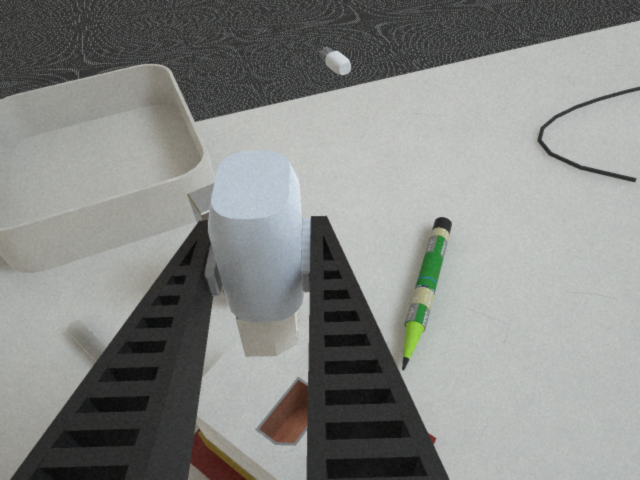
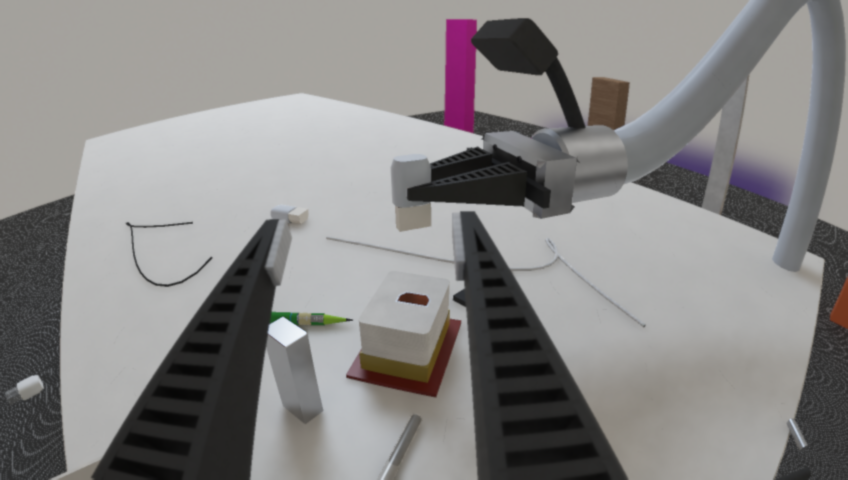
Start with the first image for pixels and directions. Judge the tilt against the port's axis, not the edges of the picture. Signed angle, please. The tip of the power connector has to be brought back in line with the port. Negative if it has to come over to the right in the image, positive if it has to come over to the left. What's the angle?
-2°

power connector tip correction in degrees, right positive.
2

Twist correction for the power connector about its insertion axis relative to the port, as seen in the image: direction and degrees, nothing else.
clockwise 37°

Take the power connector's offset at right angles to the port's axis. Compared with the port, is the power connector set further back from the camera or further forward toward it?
Further back

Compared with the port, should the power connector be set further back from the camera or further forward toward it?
Further forward

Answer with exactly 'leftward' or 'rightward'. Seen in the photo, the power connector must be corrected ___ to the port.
leftward

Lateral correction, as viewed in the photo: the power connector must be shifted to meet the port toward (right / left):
Left
